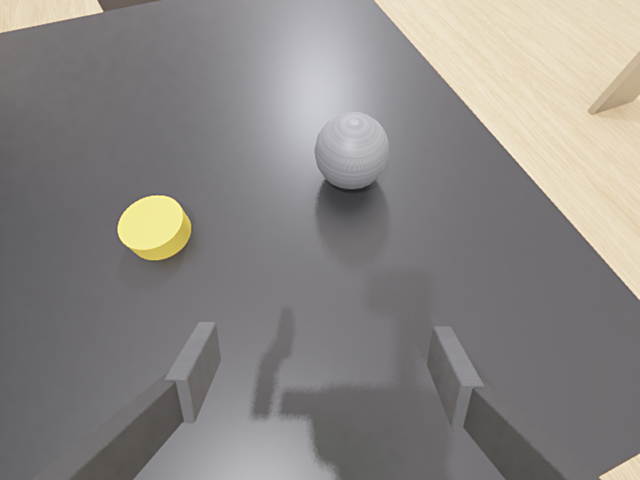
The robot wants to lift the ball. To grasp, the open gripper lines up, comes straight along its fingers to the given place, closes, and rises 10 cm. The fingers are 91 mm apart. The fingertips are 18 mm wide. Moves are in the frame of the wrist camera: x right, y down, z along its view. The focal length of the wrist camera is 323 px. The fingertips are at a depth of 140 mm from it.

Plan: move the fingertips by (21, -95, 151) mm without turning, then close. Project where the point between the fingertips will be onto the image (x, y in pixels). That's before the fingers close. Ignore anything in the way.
(344, 184)

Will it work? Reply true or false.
false

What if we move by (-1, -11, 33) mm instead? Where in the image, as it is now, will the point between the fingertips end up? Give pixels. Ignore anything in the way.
(321, 303)

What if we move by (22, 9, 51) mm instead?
(359, 331)
